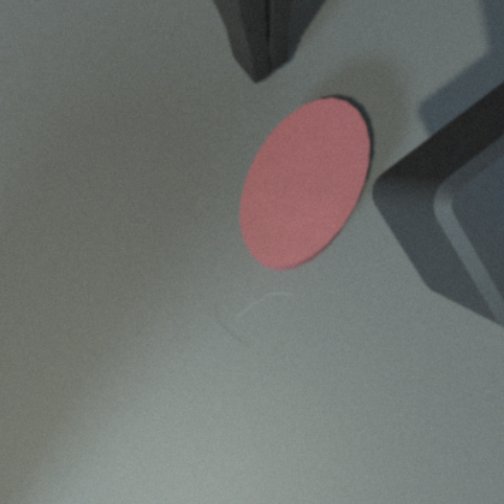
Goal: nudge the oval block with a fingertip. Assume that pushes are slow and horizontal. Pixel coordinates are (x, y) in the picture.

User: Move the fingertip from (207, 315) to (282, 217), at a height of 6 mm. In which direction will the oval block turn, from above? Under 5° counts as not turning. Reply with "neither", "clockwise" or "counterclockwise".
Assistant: neither
